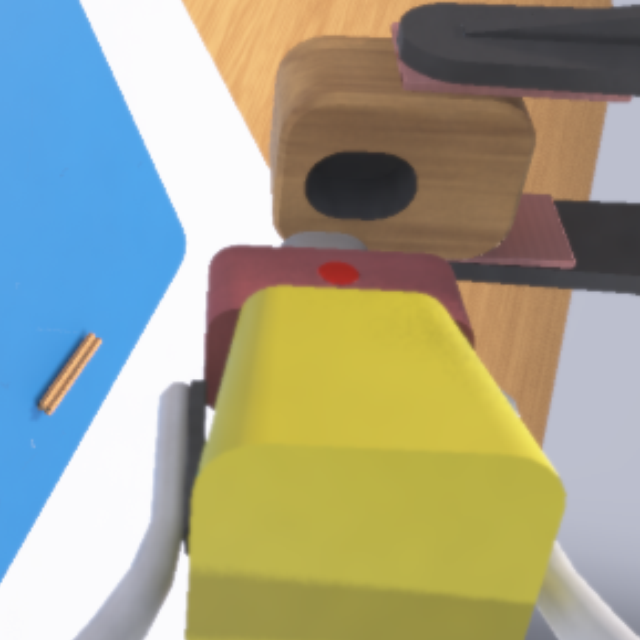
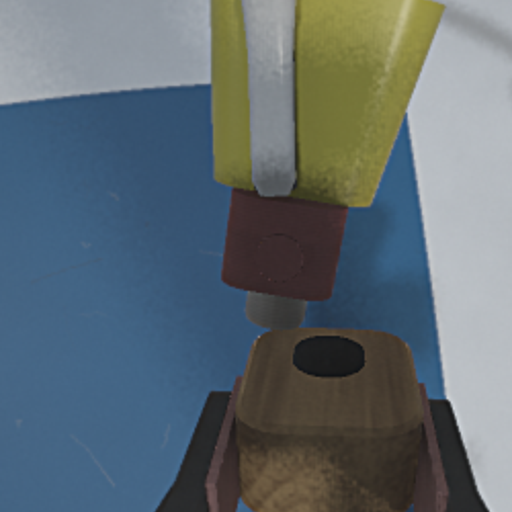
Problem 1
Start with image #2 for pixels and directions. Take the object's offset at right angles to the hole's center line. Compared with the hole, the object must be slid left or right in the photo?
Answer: Right
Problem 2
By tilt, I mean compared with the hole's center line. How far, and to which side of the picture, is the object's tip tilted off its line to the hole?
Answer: 8° to the left
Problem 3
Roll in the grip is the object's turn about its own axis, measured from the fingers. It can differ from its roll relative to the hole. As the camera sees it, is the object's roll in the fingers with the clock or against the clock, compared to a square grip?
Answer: with the clock
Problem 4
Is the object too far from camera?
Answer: Yes
